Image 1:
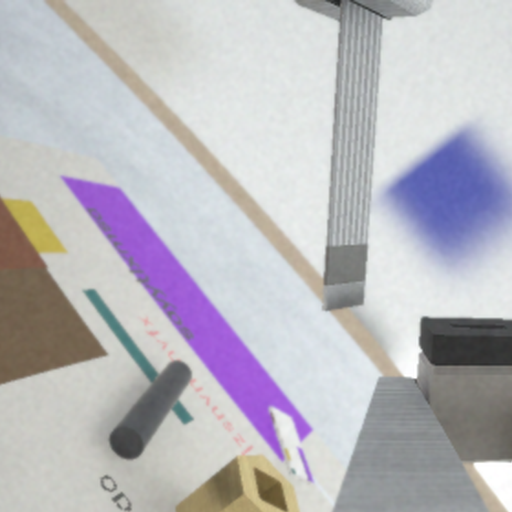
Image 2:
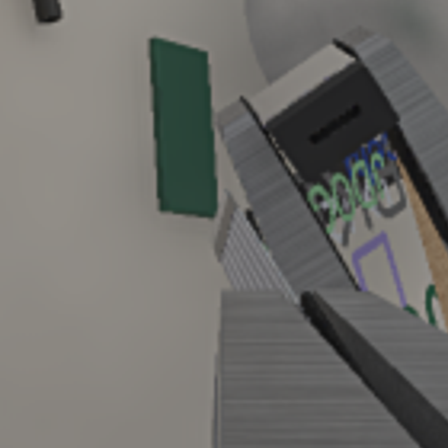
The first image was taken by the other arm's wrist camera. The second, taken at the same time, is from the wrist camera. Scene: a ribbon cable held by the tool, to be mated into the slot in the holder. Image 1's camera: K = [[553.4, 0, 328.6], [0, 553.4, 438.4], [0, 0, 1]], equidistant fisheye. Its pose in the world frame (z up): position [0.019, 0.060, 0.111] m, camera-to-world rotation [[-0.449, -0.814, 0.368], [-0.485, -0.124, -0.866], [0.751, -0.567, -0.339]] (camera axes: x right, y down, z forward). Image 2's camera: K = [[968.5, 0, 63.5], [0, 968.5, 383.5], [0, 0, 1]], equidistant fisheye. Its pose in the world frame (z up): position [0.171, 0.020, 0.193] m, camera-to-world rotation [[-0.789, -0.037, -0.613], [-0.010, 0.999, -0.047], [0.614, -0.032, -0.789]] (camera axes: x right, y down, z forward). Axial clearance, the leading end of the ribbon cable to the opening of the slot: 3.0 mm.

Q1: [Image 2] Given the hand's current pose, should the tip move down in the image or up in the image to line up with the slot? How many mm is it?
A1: up, 14.1 mm
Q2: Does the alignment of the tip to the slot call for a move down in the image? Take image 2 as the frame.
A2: no
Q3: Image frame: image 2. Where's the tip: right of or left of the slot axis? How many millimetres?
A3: left, 17.6 mm
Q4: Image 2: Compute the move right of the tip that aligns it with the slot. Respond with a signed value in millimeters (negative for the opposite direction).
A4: +17.6
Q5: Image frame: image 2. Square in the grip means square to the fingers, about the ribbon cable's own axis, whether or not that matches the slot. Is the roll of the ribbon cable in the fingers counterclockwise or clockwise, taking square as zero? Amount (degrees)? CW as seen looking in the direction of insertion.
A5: clockwise, 12°
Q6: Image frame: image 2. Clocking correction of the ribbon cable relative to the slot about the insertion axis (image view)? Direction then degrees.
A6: CW 40 deg
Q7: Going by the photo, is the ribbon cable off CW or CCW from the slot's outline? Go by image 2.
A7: It's off 40° CCW.
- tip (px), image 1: (343, 307)
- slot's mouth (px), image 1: (479, 326)
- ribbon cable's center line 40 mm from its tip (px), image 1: (359, 51)
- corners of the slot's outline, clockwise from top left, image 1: (452, 324), (502, 325), (505, 328), (454, 326)
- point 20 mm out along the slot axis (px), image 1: (488, 205)
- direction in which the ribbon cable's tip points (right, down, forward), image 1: [-0.05, 0.88, 0.46]
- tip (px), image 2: (218, 215)
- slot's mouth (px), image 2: (335, 125)
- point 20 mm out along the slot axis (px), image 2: (370, 159)
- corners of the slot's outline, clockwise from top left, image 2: (309, 138), (357, 105), (362, 113), (314, 145)
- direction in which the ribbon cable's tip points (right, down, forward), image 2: [-0.01, -0.44, 0.90]
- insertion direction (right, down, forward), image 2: [0.03, -0.47, 0.88]
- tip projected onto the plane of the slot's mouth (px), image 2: (216, 209)
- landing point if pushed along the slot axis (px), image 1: (343, 325)
